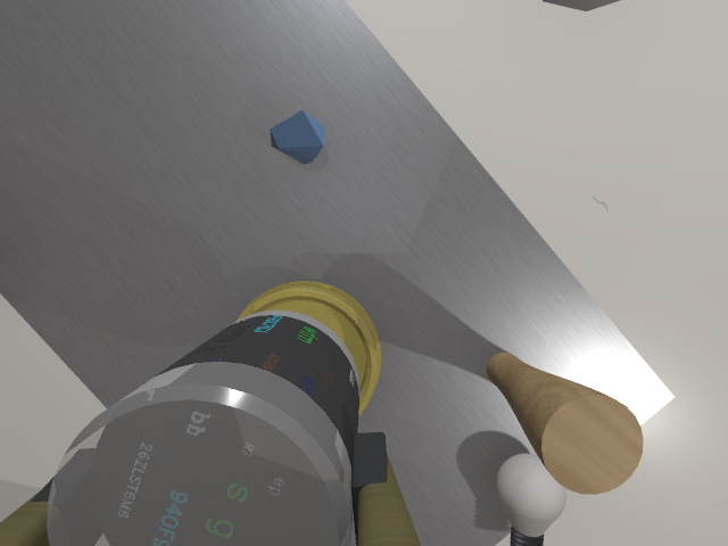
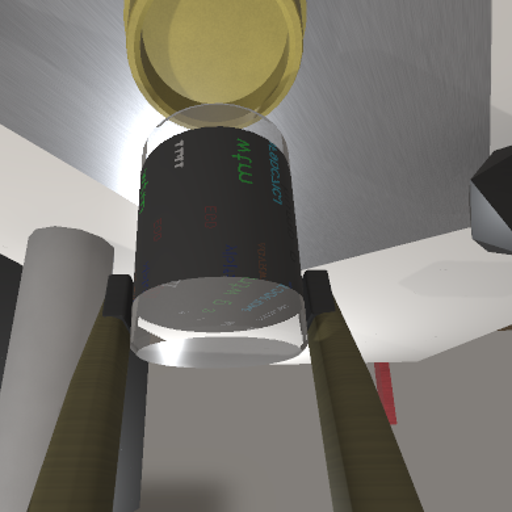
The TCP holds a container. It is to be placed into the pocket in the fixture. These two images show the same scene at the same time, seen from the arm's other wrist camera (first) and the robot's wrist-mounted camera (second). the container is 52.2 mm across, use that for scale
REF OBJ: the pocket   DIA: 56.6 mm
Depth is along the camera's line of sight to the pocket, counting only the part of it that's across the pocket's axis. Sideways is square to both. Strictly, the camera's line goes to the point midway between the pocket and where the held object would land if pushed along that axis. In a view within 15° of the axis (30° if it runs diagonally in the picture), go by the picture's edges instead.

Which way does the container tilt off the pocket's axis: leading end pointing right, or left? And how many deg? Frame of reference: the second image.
left, 1°
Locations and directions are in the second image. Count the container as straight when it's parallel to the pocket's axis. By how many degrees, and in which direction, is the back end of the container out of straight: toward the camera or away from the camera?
2°, toward the camera
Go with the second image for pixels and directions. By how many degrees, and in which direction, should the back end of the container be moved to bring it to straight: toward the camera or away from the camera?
2°, away from the camera
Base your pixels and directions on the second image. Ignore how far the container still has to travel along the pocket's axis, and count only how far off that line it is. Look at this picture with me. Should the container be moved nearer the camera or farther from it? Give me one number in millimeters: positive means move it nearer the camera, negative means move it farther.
+4.8 mm
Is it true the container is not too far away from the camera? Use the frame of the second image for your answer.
No
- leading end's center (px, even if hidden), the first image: [280, 387]
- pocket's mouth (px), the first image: [299, 367]
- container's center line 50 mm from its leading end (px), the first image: [232, 471]
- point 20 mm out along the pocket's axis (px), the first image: [292, 381]
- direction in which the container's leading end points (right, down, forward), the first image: [0.01, -0.10, 1.00]
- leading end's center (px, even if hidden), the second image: [214, 164]
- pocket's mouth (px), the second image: [214, 65]
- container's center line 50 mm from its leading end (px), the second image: [217, 291]
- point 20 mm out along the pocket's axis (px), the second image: [213, 106]
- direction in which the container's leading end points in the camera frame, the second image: [-0.01, -0.95, 0.31]
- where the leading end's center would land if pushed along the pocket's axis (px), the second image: [215, 77]
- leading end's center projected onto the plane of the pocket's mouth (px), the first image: [298, 355]
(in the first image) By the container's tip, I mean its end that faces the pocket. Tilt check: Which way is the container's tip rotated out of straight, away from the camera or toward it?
The tip is rotated 2° toward the camera.
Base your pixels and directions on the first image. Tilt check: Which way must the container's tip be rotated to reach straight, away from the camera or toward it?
The tip must be rotated 2° away from the camera.
